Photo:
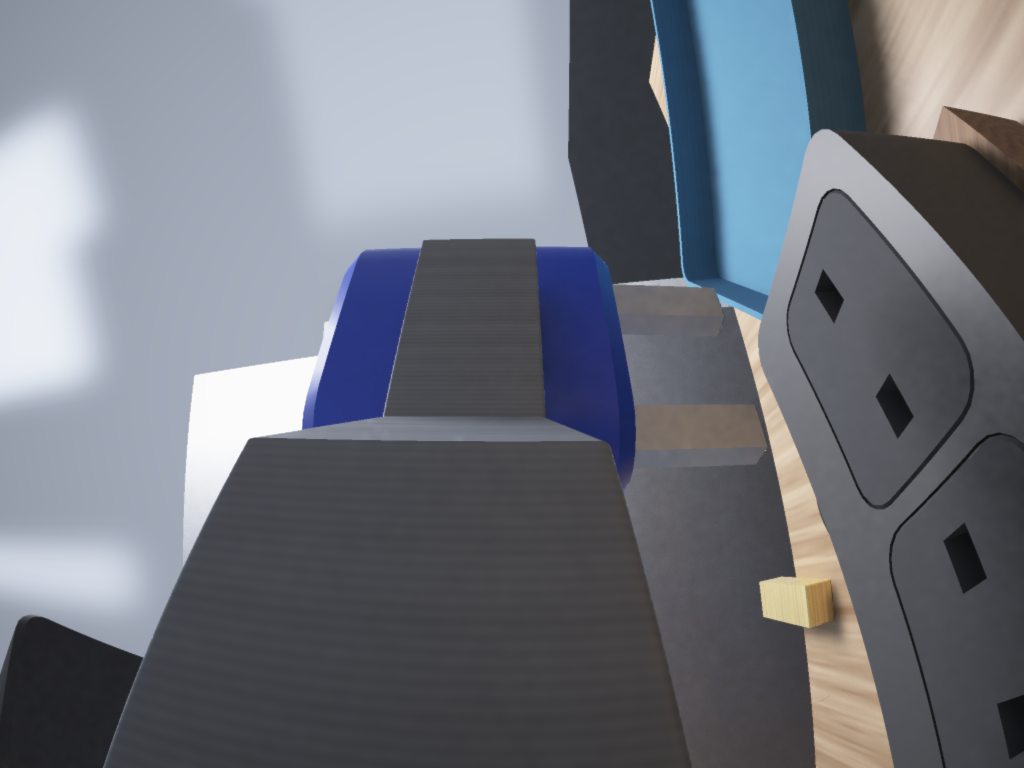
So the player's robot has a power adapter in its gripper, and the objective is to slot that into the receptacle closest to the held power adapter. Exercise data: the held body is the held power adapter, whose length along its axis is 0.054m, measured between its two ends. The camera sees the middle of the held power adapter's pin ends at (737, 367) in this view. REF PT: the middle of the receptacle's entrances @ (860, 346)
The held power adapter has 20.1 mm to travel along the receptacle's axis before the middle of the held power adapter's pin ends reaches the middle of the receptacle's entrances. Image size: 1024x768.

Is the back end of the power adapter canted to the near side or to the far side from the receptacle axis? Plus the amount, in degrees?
near side, 1°

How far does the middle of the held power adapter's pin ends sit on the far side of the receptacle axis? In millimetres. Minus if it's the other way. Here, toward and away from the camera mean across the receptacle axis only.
1

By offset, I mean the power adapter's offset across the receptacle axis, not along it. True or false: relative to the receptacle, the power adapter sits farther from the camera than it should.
True

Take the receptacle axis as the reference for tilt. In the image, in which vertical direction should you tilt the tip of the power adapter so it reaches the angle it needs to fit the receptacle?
Up

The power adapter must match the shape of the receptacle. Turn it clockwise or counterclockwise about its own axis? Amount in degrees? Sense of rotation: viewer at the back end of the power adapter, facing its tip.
0°
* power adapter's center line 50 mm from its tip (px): (364, 366)
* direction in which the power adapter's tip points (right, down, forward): [1.00, 0.00, 0.00]
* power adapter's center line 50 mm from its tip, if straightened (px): (369, 411)
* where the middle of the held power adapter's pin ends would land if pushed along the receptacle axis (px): (856, 352)
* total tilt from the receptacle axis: 7°
